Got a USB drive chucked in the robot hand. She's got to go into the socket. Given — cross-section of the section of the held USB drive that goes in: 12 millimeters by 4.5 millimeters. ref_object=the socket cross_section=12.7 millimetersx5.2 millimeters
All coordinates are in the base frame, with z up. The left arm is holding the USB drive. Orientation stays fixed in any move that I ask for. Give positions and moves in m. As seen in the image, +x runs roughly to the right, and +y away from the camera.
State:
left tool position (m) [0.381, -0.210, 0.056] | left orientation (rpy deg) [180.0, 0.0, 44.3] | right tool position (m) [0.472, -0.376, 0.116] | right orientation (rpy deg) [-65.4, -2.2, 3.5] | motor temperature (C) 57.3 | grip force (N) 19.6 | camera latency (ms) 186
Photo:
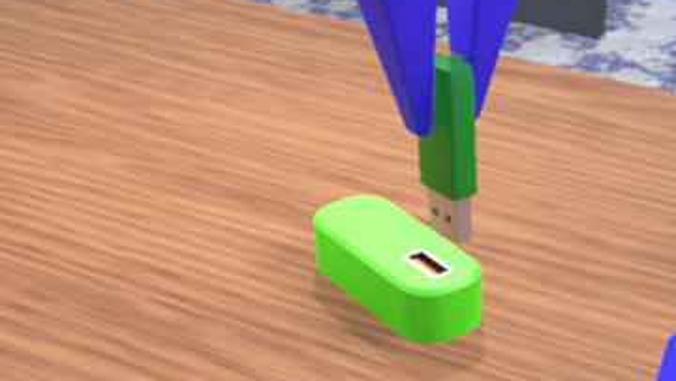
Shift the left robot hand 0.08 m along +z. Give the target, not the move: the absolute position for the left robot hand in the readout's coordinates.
[0.381, -0.210, 0.136]

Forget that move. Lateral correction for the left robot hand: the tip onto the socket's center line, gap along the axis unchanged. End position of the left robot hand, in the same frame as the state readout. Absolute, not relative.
[0.374, -0.203, 0.056]

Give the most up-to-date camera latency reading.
186 ms
